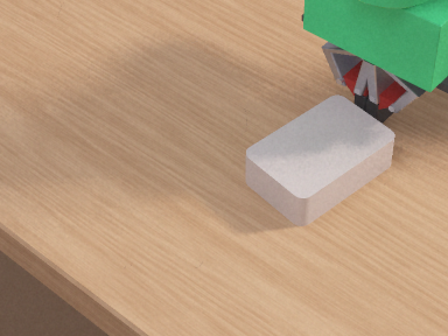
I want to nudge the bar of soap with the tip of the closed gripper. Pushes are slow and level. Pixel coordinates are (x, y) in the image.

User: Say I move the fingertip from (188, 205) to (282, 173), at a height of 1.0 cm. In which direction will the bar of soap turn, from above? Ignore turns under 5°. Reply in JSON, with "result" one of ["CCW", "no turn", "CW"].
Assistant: {"result": "no turn"}
